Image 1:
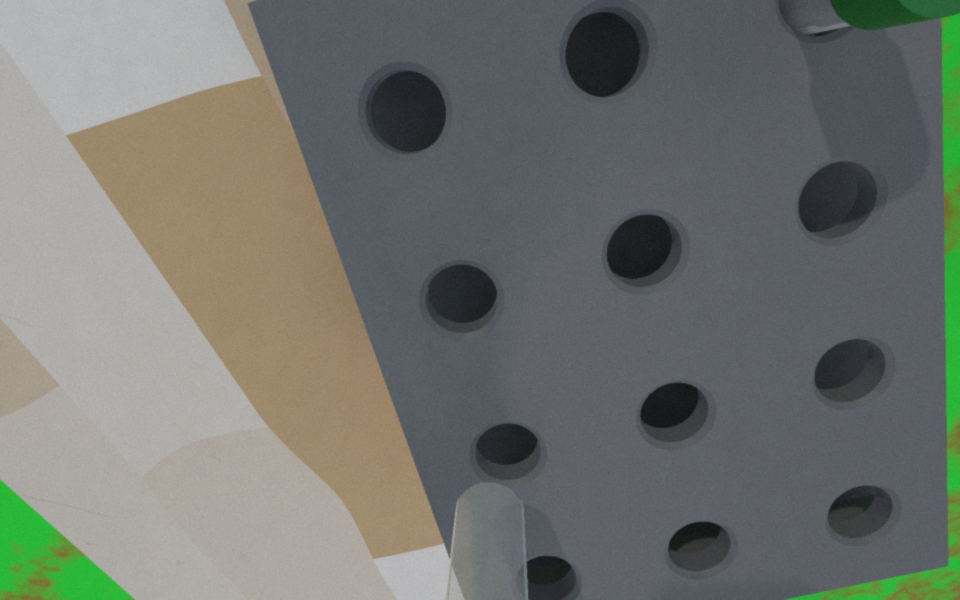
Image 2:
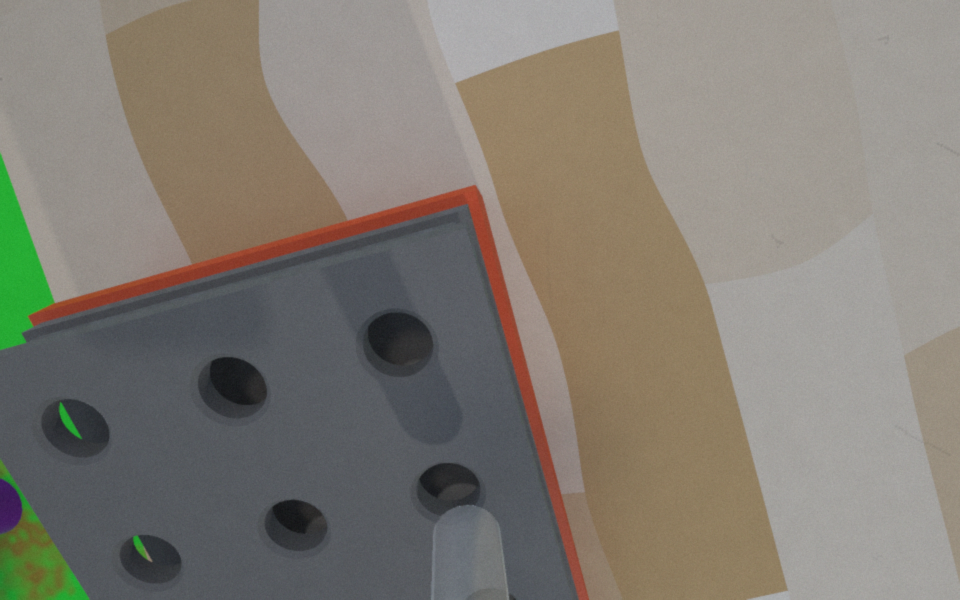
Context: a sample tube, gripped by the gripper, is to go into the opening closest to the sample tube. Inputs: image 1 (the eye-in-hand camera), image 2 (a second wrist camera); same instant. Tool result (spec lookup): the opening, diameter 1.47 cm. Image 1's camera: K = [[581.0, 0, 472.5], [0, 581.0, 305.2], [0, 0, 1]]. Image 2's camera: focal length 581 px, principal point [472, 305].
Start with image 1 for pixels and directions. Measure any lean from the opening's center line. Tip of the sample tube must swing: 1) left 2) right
1
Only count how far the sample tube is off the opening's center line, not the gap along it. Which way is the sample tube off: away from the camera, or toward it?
away
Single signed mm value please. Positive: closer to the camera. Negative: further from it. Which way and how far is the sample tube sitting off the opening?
-2
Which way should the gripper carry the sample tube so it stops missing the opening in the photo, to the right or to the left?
It should carry it to the right.
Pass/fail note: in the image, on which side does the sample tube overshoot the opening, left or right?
Left
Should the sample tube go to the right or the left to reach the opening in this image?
The right
